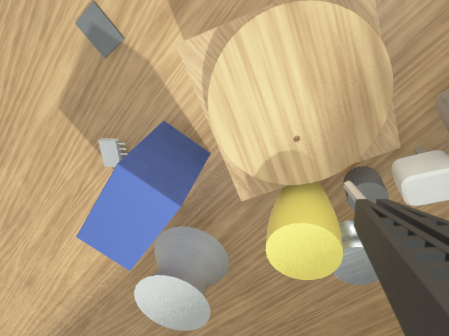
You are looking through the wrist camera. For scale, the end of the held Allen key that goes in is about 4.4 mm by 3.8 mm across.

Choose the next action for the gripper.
Roll the held Allen key 21° counterclockwise, as seen from its rear end. Move the held Allen key 0.55 cm left and 0.39 cm down in the image. Then guide it straight in.
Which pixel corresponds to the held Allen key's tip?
(347, 184)
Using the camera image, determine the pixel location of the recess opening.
(297, 138)
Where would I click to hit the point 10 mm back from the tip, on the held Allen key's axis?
(356, 195)
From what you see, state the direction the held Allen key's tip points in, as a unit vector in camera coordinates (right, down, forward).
[-0.01, -0.40, 0.92]
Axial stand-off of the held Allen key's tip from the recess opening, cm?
7.48 cm
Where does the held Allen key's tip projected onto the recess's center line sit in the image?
(334, 192)
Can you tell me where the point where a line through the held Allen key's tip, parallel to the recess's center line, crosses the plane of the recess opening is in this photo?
(305, 133)
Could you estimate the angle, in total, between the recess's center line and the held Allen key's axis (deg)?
0
